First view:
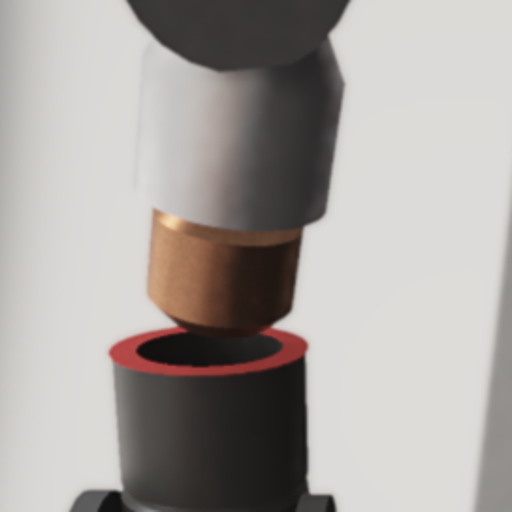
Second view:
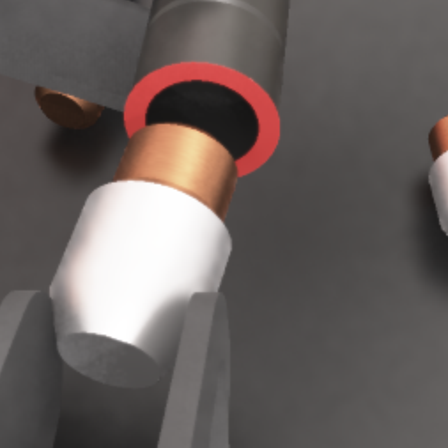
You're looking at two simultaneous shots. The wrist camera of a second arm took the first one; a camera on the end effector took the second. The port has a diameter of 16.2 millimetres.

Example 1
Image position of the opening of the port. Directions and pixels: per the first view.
[210, 347]
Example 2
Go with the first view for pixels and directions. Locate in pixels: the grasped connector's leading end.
[218, 316]
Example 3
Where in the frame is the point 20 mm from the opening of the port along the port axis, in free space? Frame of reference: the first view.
[201, 167]
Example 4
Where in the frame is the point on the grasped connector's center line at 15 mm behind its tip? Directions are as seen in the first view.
[232, 186]
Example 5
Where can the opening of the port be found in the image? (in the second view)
[202, 124]
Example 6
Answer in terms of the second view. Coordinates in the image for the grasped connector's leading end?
[187, 149]
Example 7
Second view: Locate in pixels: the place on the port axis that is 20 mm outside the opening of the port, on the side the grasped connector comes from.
[185, 225]
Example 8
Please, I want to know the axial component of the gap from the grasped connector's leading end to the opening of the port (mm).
4
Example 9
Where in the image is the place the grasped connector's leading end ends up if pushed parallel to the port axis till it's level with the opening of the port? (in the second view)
[190, 130]
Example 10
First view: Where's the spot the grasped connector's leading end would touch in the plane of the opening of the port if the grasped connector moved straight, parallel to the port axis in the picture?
[220, 351]
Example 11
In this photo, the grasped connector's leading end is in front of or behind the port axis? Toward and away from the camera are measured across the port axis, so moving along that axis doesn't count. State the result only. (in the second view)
Behind
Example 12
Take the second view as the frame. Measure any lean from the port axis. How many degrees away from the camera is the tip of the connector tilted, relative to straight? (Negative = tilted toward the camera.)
-11°
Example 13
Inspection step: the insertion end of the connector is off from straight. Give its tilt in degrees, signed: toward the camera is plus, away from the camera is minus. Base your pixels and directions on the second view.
11°
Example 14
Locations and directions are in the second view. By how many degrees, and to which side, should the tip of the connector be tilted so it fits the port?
8° to the left
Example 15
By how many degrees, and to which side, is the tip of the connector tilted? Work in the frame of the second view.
8° to the right
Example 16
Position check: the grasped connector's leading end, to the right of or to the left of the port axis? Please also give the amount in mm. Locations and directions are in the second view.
1 mm left
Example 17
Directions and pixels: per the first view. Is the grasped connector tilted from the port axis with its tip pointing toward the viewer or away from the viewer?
Away
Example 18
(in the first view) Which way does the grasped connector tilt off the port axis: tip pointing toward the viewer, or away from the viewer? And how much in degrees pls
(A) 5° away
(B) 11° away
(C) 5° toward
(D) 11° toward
B
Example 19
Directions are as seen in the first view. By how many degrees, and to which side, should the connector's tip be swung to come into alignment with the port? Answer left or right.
8 degrees, right
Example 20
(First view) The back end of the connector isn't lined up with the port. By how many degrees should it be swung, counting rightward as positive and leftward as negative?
-8°
